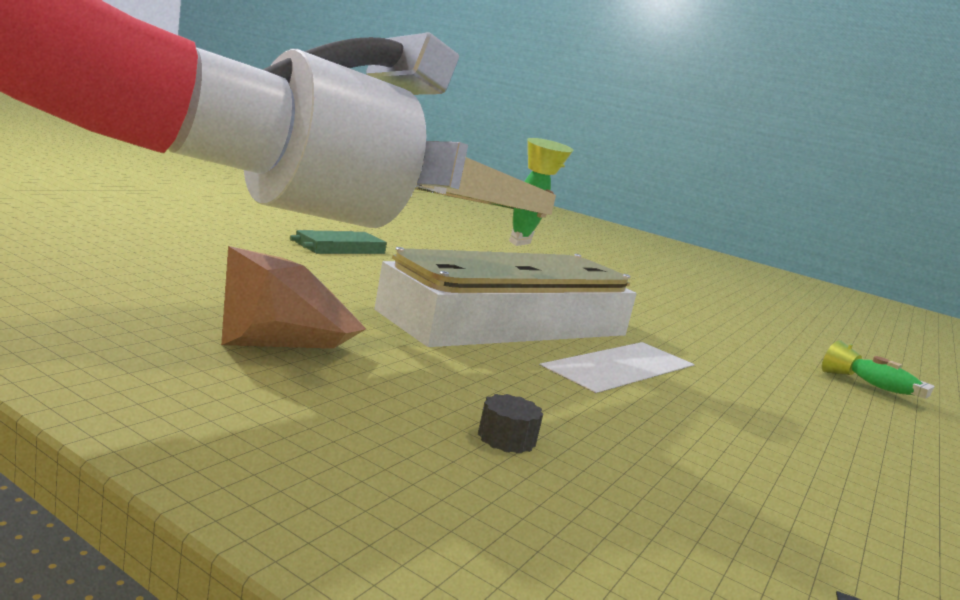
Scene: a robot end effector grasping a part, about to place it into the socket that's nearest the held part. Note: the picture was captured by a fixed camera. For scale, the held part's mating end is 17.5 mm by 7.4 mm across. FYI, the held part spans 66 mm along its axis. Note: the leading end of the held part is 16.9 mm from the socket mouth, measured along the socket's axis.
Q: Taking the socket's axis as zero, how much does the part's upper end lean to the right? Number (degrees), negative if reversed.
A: 6
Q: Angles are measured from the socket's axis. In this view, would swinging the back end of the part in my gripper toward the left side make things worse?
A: No
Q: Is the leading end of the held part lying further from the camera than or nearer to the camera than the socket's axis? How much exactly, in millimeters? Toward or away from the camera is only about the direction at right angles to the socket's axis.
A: Hard to tell from this view: somewhere between 16 mm nearer and 2 mm nearer. I'd look again from closer, or from another side.
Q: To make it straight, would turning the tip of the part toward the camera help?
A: Yes
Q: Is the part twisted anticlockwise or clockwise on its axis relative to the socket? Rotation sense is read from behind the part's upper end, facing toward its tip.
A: Anticlockwise
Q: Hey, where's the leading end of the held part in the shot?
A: [518, 242]
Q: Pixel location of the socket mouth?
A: [526, 268]
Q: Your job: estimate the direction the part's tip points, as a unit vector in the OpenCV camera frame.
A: [-0.28, 0.89, 0.37]
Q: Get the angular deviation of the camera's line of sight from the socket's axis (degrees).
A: 78
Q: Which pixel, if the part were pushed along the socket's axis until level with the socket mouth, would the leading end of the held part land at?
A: [513, 267]
